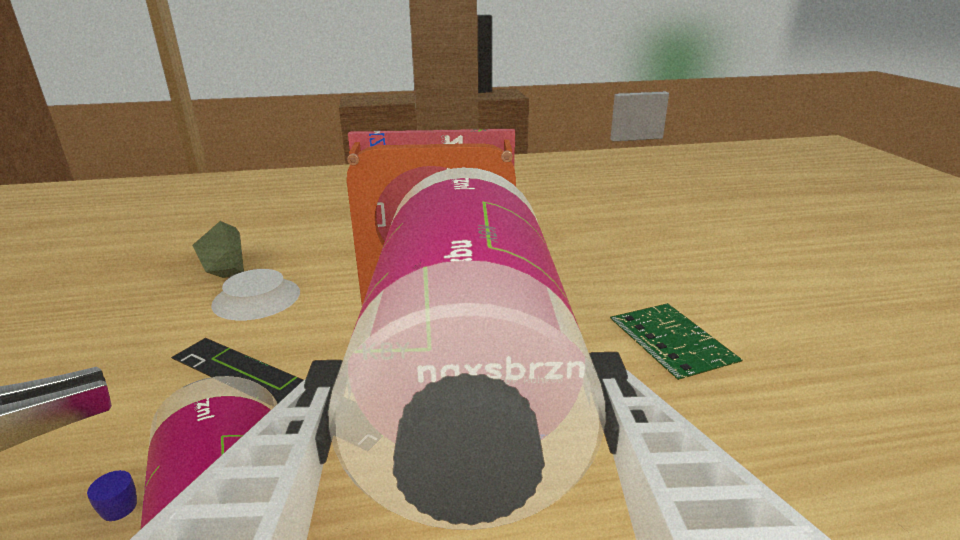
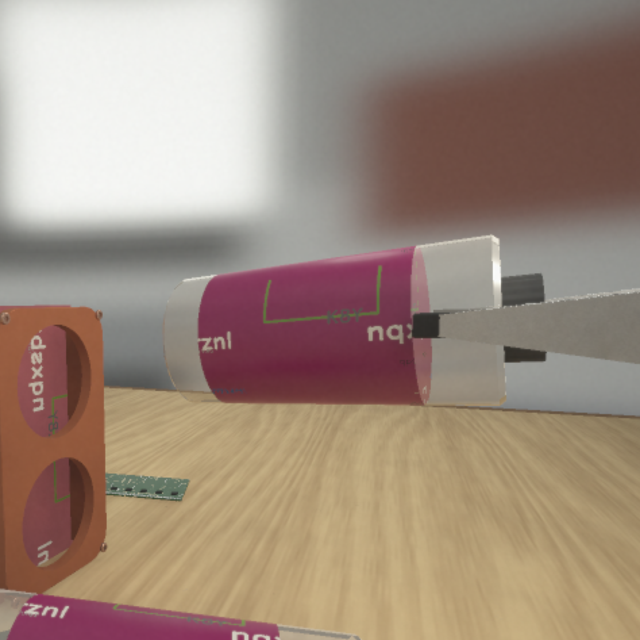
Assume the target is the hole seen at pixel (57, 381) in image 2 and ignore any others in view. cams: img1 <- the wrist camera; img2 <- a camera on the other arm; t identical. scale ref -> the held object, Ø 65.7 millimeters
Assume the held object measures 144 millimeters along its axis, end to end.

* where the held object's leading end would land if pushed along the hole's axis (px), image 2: (75, 338)
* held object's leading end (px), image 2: (191, 341)
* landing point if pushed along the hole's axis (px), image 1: (463, 181)
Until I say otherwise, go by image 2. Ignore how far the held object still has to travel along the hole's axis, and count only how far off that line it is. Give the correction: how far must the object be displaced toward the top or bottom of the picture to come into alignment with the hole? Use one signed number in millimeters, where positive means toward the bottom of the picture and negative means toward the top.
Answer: +26.7 mm
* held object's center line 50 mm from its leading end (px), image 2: (286, 334)
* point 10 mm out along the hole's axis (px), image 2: (70, 382)
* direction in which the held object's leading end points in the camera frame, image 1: [-0.03, -0.39, 0.92]
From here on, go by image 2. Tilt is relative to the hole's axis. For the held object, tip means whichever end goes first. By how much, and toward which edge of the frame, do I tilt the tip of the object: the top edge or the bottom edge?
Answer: 4.5° toward the top edge
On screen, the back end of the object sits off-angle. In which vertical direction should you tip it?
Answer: Down
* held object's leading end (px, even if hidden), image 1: (465, 239)
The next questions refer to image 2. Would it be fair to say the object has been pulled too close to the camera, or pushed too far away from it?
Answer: pushed
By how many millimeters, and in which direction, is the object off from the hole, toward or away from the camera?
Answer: 15.1 mm away from the camera
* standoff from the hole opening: 79.2 mm
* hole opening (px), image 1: (433, 222)
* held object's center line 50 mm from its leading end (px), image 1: (465, 286)
